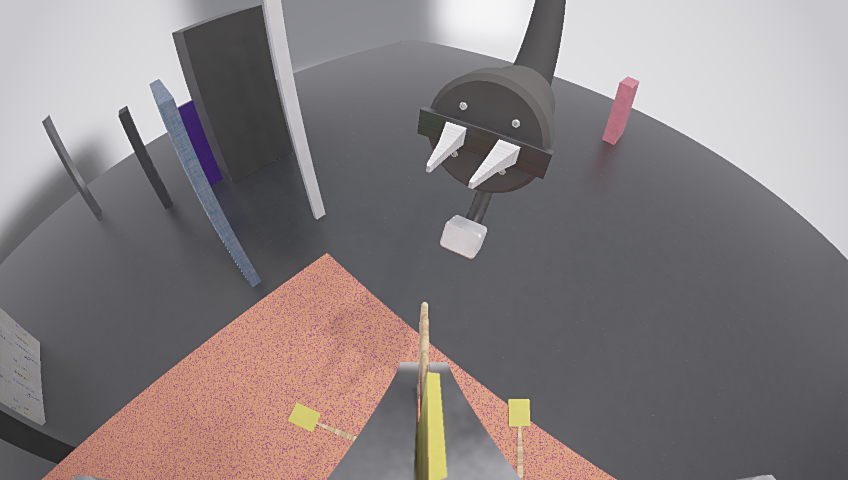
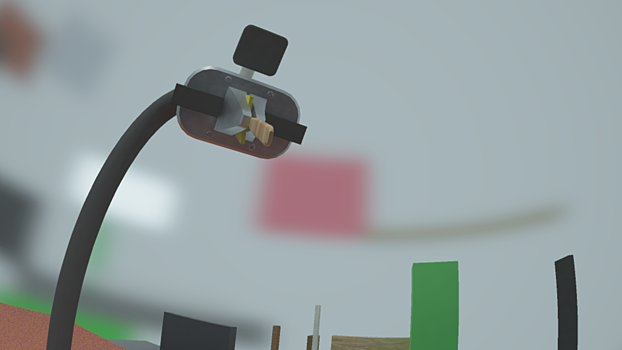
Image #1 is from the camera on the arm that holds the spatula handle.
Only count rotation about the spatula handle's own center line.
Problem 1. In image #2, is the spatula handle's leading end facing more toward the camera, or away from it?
Toward

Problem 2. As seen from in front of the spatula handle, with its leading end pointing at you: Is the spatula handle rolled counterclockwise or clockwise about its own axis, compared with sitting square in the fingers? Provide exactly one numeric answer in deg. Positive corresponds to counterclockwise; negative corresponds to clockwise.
8

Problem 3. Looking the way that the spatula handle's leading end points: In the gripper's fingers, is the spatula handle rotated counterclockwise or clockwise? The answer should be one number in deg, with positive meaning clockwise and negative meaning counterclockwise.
8

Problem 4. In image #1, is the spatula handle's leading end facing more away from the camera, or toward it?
Away
